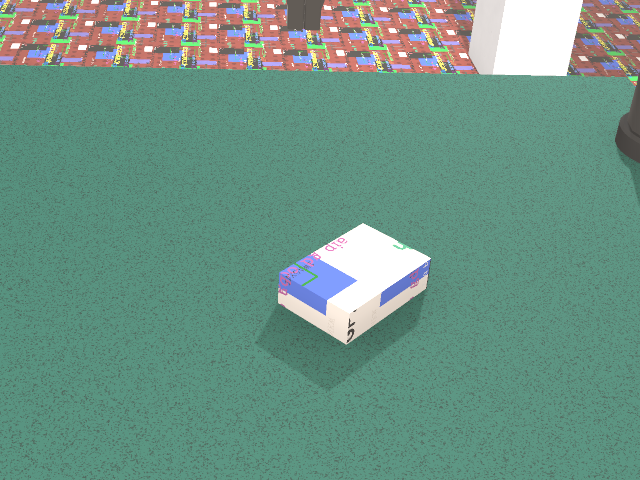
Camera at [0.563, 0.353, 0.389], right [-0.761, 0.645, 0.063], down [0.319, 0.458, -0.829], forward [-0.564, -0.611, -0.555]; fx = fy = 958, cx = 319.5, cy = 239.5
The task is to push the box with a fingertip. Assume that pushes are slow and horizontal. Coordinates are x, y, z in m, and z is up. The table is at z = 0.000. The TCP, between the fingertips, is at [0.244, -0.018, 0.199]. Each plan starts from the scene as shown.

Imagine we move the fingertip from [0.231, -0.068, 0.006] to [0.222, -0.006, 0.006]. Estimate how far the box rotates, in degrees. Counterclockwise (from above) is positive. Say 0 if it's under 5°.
36

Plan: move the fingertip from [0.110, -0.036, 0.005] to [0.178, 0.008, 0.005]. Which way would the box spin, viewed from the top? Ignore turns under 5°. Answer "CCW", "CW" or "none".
CW

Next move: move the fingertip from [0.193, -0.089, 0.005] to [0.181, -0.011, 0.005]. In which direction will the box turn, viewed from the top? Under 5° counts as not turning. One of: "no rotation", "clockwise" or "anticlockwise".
clockwise

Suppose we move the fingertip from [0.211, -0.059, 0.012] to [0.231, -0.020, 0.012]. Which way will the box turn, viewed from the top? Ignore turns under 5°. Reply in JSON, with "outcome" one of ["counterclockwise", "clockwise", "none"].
{"outcome": "counterclockwise"}

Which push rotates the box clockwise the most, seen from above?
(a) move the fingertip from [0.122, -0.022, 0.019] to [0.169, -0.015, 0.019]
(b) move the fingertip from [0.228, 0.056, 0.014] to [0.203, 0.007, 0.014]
(b)

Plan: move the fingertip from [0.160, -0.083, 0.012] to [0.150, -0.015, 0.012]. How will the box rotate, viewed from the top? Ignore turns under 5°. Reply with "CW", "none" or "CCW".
CW

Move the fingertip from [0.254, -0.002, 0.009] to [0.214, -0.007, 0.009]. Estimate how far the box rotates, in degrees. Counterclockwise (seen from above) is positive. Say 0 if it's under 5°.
0

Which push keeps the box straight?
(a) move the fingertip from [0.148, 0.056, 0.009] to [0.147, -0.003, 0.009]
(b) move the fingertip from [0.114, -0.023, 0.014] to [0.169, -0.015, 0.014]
(b)

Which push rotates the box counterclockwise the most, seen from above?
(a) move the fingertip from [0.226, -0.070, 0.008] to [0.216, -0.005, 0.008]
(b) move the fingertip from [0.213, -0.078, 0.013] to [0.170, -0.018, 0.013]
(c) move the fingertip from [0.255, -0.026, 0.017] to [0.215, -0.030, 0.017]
(a)
